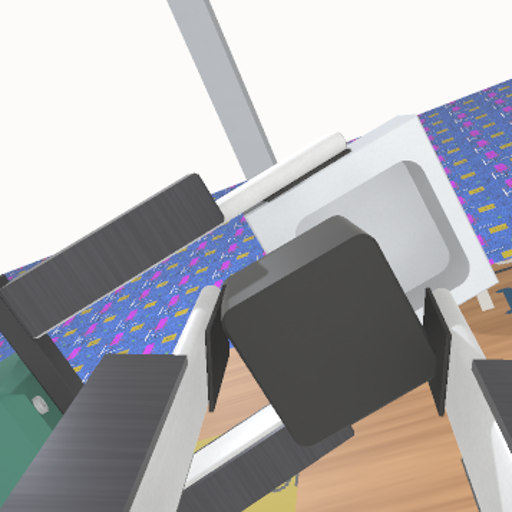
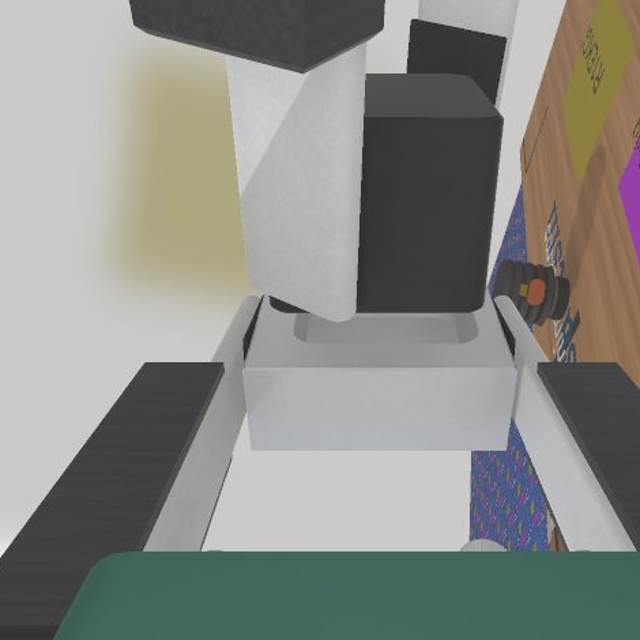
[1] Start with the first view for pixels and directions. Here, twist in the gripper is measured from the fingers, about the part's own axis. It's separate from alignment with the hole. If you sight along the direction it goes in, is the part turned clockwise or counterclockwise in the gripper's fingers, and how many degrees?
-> Counterclockwise, 30 degrees
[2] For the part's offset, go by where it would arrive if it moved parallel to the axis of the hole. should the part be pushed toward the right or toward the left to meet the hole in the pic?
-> toward the right
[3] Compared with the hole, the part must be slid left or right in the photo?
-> Right
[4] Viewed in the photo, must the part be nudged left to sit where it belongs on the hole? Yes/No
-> No
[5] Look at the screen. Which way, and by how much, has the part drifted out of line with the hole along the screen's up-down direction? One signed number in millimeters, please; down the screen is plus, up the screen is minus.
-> +10.6 mm
